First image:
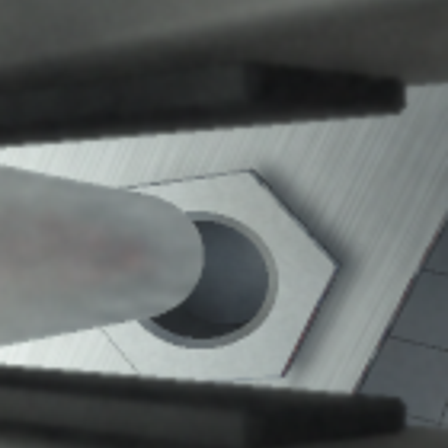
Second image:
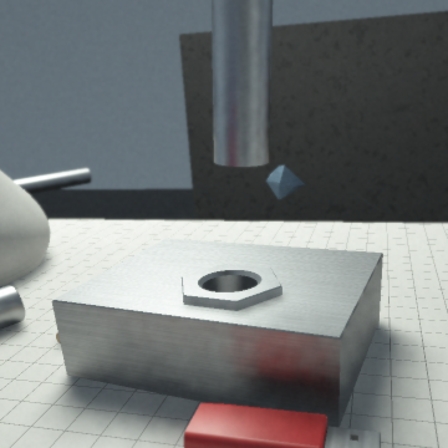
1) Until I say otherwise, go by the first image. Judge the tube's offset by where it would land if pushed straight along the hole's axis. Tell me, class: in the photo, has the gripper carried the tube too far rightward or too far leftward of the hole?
It has carried it too far leftward.
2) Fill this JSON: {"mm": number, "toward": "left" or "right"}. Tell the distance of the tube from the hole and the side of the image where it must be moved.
{"mm": 1, "toward": "right"}
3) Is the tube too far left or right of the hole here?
left
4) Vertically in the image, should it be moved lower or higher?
Lower
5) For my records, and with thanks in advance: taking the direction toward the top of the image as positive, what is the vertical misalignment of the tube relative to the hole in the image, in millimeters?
+5 mm
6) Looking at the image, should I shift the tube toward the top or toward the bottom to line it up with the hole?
Shift it toward the bottom of the image.
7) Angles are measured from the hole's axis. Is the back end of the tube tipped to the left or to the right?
right
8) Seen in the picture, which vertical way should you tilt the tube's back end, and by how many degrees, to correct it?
Down, 3°
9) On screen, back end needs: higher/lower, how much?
Lower, 3°
